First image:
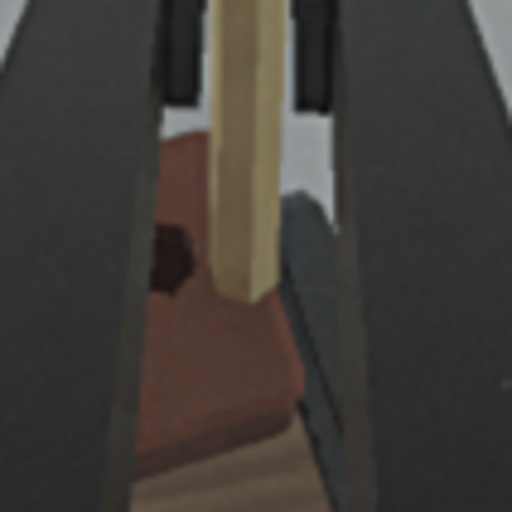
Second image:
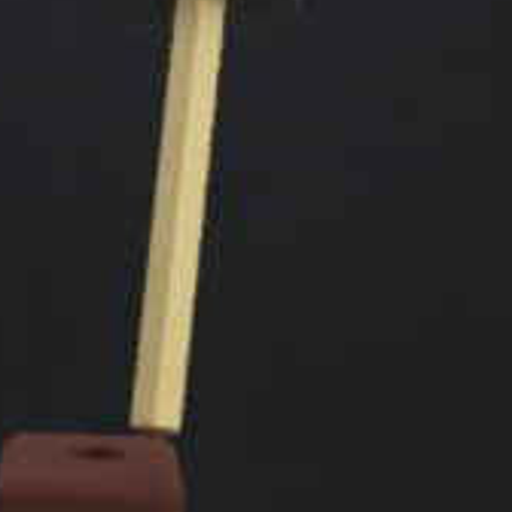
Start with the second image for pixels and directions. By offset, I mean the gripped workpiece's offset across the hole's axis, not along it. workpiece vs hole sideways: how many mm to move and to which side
5.2 mm, left
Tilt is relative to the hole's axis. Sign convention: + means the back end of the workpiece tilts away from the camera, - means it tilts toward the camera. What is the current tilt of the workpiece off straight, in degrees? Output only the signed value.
+17
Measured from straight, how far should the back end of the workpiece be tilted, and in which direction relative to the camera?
17°, toward the camera
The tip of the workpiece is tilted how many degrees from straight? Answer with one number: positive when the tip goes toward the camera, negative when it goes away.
+17°
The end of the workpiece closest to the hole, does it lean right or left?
It leans left.
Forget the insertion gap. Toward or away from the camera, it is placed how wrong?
Too much toward the camera
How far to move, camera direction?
3.2 mm away from the camera.
